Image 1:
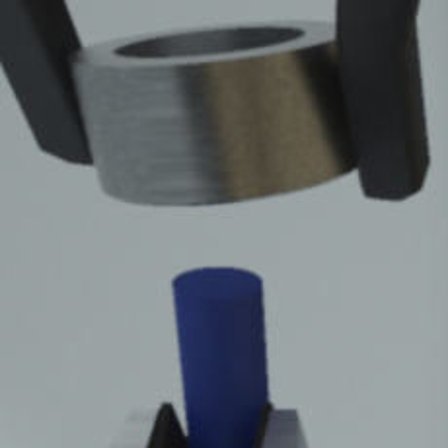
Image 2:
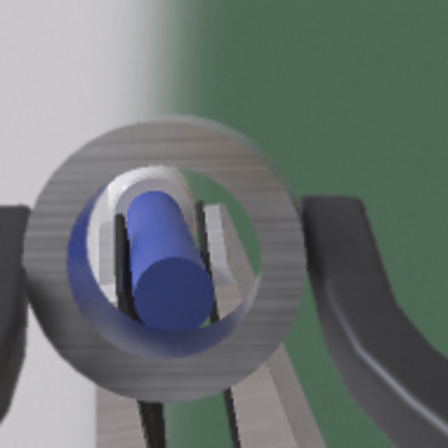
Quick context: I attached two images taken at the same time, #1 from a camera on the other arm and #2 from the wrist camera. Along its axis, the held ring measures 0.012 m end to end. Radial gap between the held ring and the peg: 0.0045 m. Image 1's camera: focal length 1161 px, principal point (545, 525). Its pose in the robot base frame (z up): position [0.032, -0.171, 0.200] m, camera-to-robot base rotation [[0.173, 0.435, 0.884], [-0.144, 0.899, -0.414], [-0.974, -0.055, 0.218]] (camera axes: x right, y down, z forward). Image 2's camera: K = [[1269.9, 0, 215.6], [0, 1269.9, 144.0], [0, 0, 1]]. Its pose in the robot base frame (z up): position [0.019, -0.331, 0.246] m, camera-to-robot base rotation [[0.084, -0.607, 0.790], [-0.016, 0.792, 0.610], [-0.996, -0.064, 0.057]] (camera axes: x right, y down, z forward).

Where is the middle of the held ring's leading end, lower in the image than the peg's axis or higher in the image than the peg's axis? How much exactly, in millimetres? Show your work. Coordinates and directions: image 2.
Leading end at (175, 243), peg at (174, 296)
Gap along the axis ≈ 8.9 mm
Pushed straight on, it lands at (171, 230)
Its miss has a component of 66.4 px toward the top of the picture
Scale that way ≈ 9.23 px/mm
Offset = 66.4 / 9.23 = 7.2 mm
=> 7.2 mm higher
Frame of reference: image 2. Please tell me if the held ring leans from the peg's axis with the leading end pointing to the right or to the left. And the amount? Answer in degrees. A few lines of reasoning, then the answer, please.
Leading end at (175, 243)
10 mm back along its center line: (165, 259)
If it were straight, that would be at (180, 260)
The difference has a component of 15.4 px to the left
At about 10.84 px/mm, that's 15.4 / 10.84 = 1.4 mm
Its back end leans asin(1.4 / 10) = 8° that way, so its leading end points to the right
=> 8° right
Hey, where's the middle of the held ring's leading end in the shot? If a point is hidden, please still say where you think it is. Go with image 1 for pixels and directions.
(236, 170)
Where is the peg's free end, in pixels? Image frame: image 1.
(217, 282)
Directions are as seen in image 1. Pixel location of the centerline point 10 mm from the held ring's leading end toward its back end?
(215, 63)
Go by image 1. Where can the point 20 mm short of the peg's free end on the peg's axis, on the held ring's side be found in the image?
(200, 67)
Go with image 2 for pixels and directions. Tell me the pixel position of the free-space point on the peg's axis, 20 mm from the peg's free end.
(185, 340)
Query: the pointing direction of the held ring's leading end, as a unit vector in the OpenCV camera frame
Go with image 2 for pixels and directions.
[0.06, -0.07, 1.00]
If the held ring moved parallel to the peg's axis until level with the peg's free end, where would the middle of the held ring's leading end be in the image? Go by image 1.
(242, 257)
